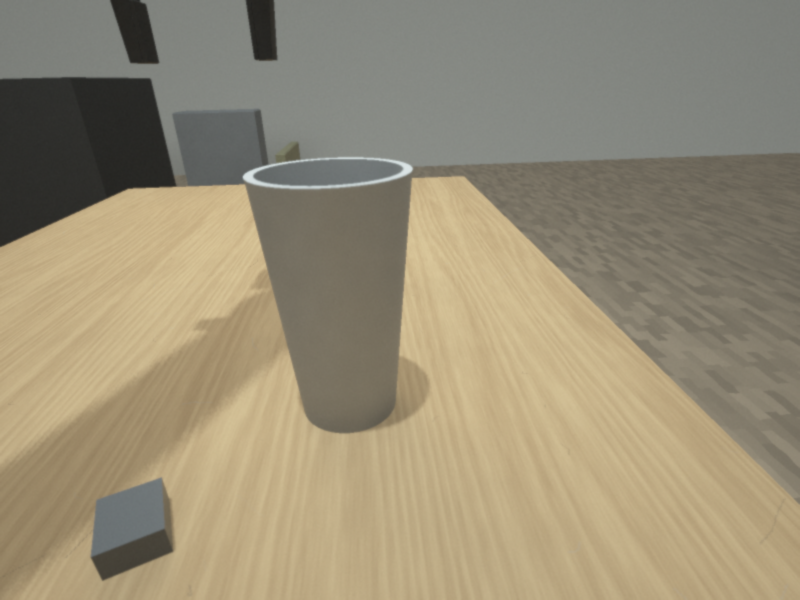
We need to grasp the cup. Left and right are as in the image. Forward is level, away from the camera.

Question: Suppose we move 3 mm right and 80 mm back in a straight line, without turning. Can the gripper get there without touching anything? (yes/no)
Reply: yes
